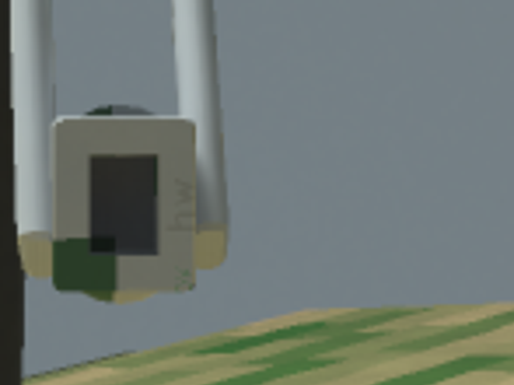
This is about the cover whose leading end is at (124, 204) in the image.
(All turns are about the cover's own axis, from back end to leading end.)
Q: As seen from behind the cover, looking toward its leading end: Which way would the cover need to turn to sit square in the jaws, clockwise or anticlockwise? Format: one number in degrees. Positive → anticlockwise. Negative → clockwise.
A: -2

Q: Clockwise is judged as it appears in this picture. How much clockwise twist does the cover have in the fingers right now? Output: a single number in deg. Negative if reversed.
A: 2

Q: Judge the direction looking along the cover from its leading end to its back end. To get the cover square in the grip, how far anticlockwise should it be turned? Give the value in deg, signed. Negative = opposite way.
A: 2
